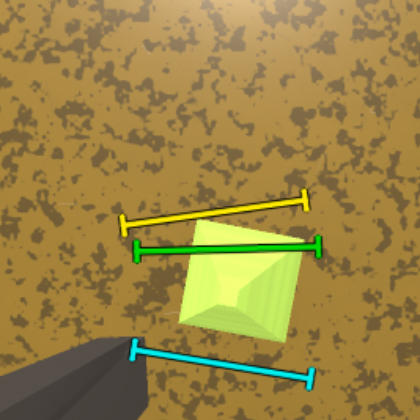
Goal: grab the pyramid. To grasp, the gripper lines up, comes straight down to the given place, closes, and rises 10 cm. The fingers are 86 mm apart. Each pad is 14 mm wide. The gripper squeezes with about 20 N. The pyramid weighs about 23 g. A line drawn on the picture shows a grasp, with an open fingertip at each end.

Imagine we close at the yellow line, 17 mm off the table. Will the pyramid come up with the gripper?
No.
